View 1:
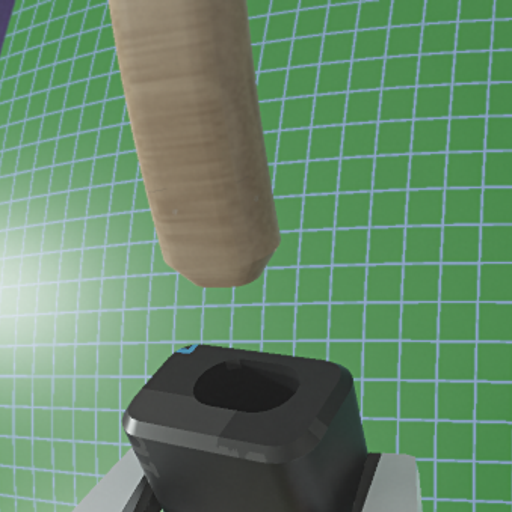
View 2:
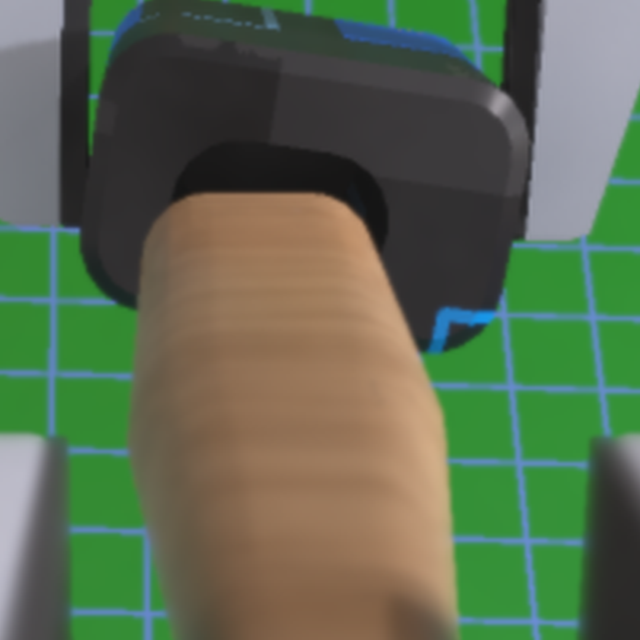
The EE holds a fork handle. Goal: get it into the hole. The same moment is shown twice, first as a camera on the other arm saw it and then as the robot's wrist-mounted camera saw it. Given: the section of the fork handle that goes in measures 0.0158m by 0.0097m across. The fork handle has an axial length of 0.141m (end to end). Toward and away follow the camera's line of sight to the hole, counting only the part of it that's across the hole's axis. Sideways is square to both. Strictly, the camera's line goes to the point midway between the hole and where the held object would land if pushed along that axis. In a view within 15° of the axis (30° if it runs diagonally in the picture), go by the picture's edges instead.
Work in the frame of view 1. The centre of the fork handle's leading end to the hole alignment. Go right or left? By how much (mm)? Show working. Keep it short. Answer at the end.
Leading end at (228, 275), hole at (245, 384)
Gap along the axis ≈ 18.2 mm
Pushed straight in, it lands at (258, 387)
Its miss has a component of 11.6 px right
Scale that way ≈ 6.92 px/mm
Offset = 11.6 / 6.92 = 1.7 mm
=> left, 1.7 mm
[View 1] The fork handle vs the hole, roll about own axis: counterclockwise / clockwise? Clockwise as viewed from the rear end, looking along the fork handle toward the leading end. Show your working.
Across its leading end, its midline runs from (196, 275) to (261, 274)
Matched to the hole, that would run from (199, 273) to (258, 277)
So it's rolled about 9° counterclockwise
=> counterclockwise
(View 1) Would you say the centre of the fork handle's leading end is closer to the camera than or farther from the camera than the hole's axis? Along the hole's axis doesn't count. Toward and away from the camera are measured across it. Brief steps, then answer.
Leading end at (228, 275), hole at (245, 384)
Gap along the axis ≈ 18.2 mm
Pushed straight in, it lands at (258, 387)
Its miss has a component of 6.9 px closer to the camera
Scale that way ≈ 4.12 px/mm
Offset = 6.9 / 4.12 = 1.7 mm
=> closer
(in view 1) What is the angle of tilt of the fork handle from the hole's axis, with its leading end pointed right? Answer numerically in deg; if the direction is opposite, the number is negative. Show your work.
Leading end at (228, 275)
20 mm back along its center line: (196, 125)
If it were straight, that would be at (196, 125)
The difference has a component of 0.0 px right
At about 8.62 px/mm, that's 0.0 / 8.62 = 0.0 mm
Its rear end leans asin(0.0 / 20) = 0° that way
=> 0
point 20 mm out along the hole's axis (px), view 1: (211, 261)
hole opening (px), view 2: (279, 217)
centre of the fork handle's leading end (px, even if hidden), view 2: (256, 253)
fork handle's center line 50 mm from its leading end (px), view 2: (285, 435)
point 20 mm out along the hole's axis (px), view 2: (290, 266)
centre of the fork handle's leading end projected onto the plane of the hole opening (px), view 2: (249, 209)
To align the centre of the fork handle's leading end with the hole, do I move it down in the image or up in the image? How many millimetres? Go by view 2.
down, 0.6 mm
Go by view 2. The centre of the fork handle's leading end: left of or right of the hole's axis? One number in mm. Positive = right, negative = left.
-2.3
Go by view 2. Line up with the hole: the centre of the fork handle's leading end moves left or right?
right
